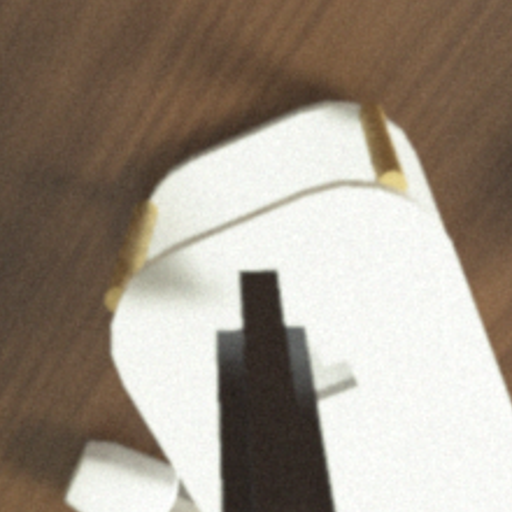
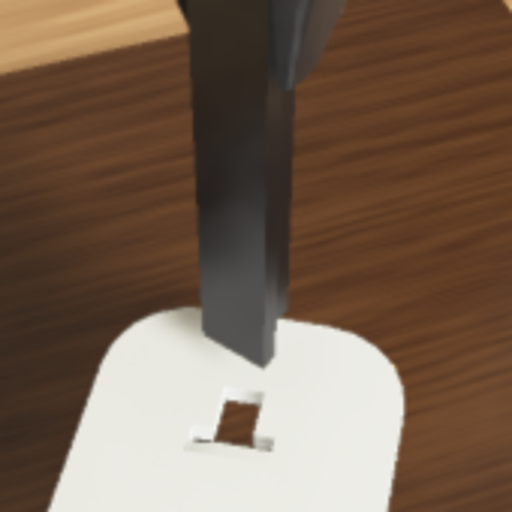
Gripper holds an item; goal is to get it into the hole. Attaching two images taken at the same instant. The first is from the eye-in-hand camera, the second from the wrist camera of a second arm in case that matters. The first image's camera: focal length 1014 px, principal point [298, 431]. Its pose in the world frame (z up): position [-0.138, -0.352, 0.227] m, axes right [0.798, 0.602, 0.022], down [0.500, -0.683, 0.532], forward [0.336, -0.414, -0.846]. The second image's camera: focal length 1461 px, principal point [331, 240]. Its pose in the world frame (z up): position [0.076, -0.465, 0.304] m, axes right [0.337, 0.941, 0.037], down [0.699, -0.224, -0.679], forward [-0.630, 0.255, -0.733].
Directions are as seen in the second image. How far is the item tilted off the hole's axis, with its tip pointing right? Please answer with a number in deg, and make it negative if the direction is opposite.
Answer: 0

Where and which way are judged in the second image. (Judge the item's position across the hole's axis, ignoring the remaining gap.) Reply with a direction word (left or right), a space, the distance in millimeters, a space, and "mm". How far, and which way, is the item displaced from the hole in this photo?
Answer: right 4 mm

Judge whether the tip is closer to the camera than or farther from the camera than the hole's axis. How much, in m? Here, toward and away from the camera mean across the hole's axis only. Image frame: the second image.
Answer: Farther, 0.016 m

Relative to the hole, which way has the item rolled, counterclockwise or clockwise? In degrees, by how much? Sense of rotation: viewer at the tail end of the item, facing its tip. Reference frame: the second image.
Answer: Clockwise, 23°

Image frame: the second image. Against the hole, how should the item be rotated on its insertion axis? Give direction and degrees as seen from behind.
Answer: Anticlockwise 23°

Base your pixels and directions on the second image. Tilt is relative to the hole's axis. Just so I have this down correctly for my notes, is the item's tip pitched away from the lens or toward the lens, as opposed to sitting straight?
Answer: Away

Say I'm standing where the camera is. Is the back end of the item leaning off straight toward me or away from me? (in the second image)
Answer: Toward

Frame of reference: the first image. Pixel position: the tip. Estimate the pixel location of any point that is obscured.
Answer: [259, 309]

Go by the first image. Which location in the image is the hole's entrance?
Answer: [298, 365]

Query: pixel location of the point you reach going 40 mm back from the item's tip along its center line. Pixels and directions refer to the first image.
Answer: [275, 466]

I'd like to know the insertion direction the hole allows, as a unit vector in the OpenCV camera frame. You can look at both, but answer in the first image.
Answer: [-0.02, -0.53, 0.85]

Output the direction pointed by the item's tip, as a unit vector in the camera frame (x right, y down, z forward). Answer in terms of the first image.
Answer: [-0.08, -0.59, 0.80]

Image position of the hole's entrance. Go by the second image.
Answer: [235, 422]

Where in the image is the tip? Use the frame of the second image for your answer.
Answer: [254, 328]

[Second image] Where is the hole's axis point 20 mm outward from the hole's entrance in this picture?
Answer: [234, 358]

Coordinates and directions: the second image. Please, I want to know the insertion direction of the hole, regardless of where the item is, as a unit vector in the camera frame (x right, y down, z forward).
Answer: [-0.04, 0.68, 0.73]

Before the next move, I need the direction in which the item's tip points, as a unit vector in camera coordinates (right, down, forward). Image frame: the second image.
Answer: [-0.04, 0.60, 0.80]

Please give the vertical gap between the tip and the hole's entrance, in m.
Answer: 0.009 m

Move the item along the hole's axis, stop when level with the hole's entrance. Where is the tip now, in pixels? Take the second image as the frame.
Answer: [254, 357]

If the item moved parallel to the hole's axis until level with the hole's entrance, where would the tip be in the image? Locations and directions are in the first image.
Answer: [259, 285]
